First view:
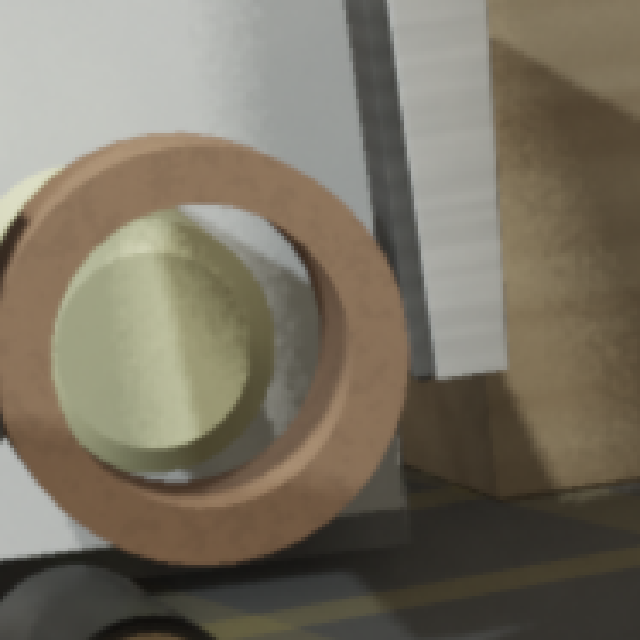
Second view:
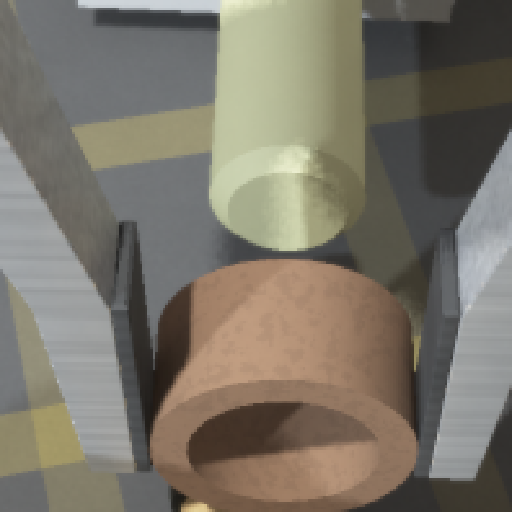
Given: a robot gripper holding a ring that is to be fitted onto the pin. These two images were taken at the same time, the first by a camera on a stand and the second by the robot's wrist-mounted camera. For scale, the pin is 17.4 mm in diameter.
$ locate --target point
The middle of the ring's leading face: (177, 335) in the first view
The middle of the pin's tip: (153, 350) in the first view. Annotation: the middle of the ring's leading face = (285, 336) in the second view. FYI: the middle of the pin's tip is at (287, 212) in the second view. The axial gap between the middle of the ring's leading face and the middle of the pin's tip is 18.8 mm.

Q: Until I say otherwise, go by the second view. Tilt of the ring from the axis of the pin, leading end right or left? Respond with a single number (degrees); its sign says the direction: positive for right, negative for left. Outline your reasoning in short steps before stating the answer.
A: Leading end at (285, 336)
10 mm back along its center line: (284, 419)
If it were straight, that would be at (283, 420)
The difference has a component of 0.7 px right
At about 10.18 px/mm, that's 0.7 / 10.18 = 0.1 mm
Its back end leans asin(0.1 / 10) = 1° that way, so its leading end points left
Answer: -1

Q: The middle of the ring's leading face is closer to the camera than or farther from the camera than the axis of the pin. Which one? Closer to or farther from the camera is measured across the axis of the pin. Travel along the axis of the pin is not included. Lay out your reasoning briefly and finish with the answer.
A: Leading end at (285, 336), pin at (287, 212)
Gap along the axis ≈ 18.8 mm
Pushed straight on, it lands at (287, 195)
Its miss has a component of 17.9 px closer to the camera
Scale that way ≈ 5.95 px/mm
Offset = 17.9 / 5.95 = 3.0 mm
Answer: Closer

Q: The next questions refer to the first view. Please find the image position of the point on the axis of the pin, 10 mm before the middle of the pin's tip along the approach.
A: (169, 367)

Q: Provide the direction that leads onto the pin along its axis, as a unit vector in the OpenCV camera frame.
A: [-0.19, -0.25, 0.95]

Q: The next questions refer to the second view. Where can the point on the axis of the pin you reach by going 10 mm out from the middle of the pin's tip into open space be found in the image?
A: (285, 285)

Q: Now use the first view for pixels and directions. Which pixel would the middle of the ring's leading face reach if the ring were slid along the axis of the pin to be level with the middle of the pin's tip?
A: (147, 306)

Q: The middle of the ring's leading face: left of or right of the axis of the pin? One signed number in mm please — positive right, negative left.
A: -0.4
